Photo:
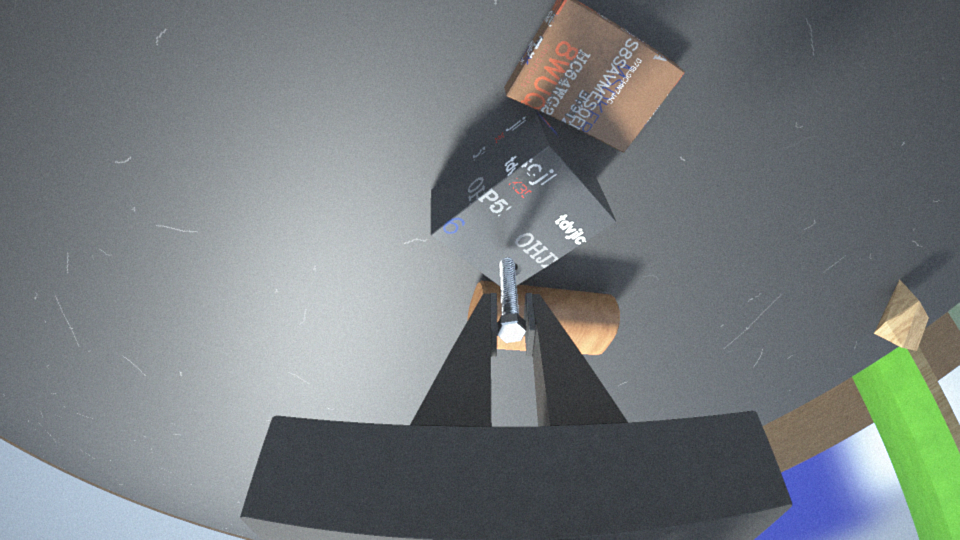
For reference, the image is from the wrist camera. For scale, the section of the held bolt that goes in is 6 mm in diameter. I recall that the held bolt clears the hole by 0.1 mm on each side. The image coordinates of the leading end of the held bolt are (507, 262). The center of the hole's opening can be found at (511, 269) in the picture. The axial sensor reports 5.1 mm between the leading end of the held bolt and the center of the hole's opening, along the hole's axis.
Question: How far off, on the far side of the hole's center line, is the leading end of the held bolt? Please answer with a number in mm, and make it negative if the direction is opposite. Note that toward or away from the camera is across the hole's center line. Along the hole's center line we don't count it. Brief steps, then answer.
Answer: Tip at (507, 262), hole at (511, 269)
Gap along the axis ≈ 5.1 mm
Pushed straight in, it lands at (505, 254)
Its miss has a component of 16.5 px toward the camera
Scale that way ≈ 1.69 px/mm
Offset = 16.5 / 1.69 = 9.8 mm
=> -9.8
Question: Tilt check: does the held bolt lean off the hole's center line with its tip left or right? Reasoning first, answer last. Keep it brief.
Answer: Tip at (507, 262)
30 mm back along its center line: (510, 313)
If it were straight, that would be at (516, 321)
The difference has a component of 4.9 px left
At about 2.82 px/mm, that's 4.9 / 2.82 = 1.7 mm
Its back end leans asin(1.7 / 30) = 3° that way, so its tip points right
=> right
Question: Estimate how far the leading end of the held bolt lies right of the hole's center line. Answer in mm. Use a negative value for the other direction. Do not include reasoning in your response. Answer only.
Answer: -1.1
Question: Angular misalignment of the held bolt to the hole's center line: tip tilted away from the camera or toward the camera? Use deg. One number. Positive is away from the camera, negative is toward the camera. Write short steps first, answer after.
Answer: If it were straight, the held bolt would be seen about 45° from end-on
It's seen about 36° from end-on
Its back end leans 45 - 36 = 9° toward the camera, so its tip points away from the camera
=> 9
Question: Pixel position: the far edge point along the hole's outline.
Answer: (512, 274)
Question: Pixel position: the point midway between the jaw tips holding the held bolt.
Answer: (510, 306)
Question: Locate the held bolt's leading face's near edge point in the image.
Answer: (506, 257)
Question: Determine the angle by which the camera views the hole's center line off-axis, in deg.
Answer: 46 deg
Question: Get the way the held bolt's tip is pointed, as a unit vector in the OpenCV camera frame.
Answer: [0.01, -0.60, 0.80]
